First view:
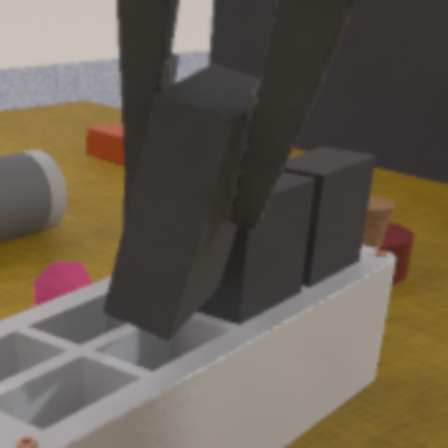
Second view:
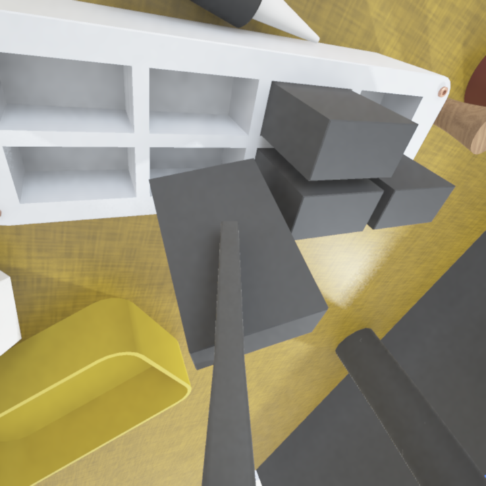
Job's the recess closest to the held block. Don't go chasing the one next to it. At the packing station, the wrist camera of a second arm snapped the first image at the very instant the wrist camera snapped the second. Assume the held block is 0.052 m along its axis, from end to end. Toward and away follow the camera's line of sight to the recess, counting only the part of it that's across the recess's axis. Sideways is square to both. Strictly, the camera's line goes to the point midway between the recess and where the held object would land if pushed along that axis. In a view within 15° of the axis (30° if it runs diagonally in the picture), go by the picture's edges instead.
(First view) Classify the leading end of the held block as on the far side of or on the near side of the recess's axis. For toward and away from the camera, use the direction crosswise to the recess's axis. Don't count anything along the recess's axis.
Near side

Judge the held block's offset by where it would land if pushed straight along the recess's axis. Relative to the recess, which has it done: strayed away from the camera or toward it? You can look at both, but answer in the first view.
toward

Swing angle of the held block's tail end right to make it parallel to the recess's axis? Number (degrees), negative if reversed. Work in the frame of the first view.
-11.0

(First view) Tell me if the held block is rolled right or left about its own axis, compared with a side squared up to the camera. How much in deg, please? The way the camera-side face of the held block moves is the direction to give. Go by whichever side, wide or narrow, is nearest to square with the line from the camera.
Left, 15.6 degrees

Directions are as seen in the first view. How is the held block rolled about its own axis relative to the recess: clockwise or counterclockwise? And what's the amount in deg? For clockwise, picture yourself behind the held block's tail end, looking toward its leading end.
Counterclockwise, 13.9 degrees

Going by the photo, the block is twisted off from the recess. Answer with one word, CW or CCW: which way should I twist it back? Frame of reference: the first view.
CW

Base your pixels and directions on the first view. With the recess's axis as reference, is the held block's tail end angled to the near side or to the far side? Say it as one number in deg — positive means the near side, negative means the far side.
8.7

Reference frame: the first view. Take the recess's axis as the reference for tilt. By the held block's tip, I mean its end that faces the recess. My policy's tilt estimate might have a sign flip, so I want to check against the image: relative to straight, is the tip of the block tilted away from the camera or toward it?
The tip is tilted away from the camera.

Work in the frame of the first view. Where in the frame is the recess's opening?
[163, 339]

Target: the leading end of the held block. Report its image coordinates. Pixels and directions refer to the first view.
[162, 300]

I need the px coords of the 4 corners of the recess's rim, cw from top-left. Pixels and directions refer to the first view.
[93, 350], [173, 312], [230, 330], [152, 371]

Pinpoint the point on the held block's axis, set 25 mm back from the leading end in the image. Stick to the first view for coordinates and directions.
[189, 206]

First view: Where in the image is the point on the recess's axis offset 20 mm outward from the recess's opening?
[168, 262]

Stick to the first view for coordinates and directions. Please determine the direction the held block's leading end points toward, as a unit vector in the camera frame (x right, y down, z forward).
[-0.19, 0.78, 0.59]

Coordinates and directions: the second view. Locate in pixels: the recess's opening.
[198, 171]

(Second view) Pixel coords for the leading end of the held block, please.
[204, 187]

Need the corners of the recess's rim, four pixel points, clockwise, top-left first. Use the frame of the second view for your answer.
[149, 147], [246, 147], [237, 191], [149, 196]

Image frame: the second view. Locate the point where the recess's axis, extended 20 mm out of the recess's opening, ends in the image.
[217, 203]

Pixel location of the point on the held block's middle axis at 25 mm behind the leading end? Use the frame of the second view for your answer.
[226, 250]

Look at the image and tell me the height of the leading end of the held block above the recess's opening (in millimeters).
10.7 mm

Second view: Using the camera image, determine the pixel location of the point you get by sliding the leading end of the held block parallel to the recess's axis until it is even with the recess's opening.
[195, 171]

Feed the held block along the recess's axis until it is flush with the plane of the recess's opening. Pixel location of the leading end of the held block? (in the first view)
[160, 341]

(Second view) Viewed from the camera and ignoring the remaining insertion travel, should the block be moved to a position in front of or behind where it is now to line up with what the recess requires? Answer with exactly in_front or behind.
behind

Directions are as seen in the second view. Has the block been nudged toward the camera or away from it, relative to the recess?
Toward it
